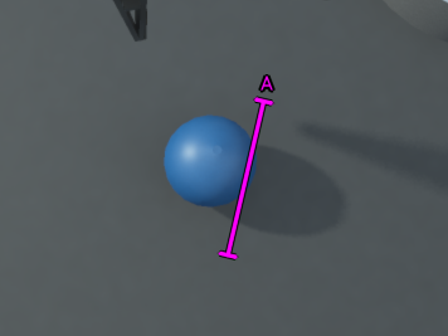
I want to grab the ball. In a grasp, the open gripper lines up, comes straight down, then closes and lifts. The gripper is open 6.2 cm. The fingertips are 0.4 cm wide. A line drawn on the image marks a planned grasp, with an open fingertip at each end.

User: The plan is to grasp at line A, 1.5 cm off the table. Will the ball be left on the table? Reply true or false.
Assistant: true
